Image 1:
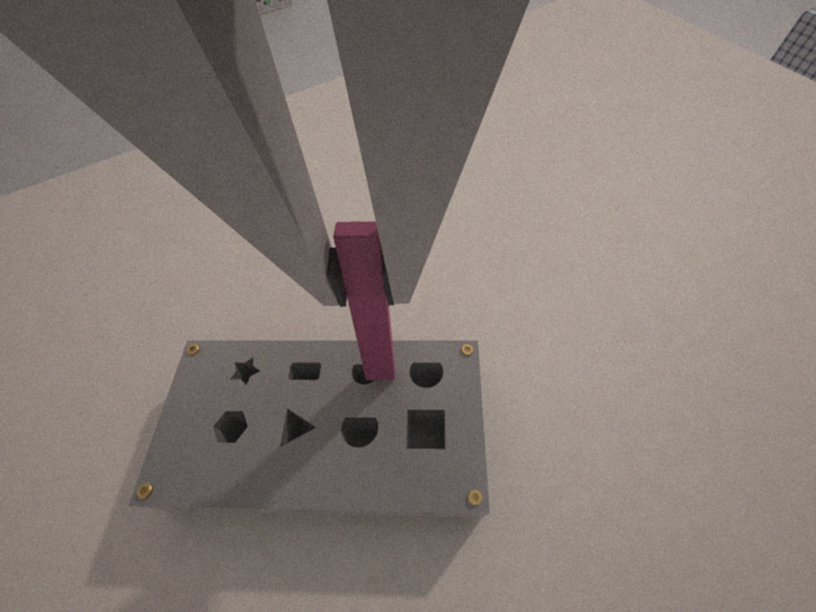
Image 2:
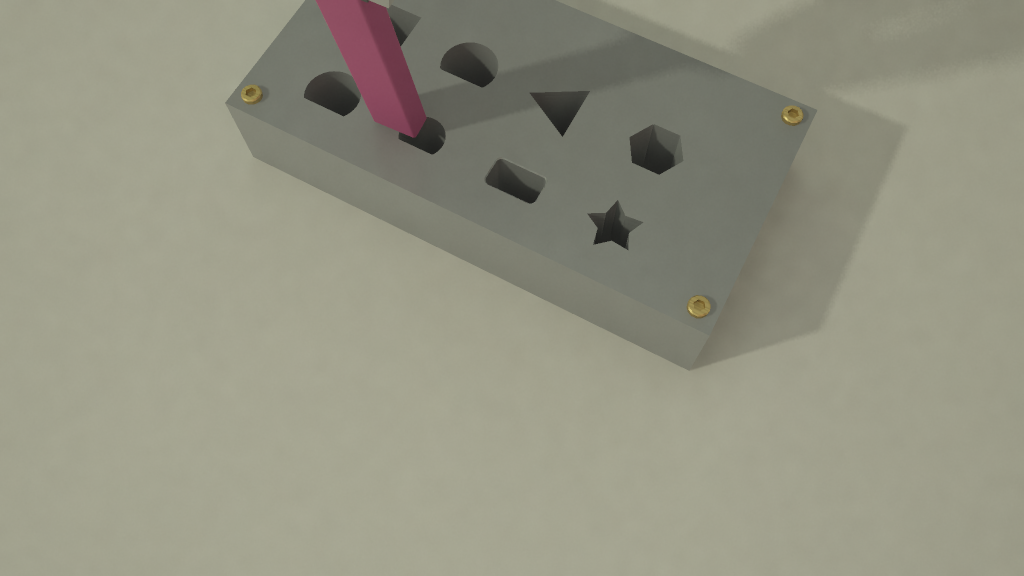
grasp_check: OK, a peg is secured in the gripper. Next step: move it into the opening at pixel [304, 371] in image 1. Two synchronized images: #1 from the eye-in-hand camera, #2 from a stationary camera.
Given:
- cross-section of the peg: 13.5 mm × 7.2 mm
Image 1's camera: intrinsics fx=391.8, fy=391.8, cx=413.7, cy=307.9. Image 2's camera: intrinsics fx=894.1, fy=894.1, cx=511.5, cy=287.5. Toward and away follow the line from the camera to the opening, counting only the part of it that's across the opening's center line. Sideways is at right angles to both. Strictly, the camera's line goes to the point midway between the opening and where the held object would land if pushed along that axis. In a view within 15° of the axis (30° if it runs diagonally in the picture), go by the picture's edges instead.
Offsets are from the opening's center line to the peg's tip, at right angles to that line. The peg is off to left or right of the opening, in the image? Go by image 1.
Right
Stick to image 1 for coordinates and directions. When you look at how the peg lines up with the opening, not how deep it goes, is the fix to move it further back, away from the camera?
Yes
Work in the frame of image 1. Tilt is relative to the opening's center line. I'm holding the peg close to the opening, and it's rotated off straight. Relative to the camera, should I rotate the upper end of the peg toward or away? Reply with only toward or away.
toward
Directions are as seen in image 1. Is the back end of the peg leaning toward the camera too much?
No
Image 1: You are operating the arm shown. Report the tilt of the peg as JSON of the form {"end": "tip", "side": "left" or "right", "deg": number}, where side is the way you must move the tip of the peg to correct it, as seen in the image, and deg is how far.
{"end": "tip", "side": "right", "deg": 5}
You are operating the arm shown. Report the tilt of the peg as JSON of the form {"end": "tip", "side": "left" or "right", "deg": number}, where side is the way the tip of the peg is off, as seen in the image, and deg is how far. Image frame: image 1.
{"end": "tip", "side": "left", "deg": 5}
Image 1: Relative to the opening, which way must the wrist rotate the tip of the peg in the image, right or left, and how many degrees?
Right, 5 degrees
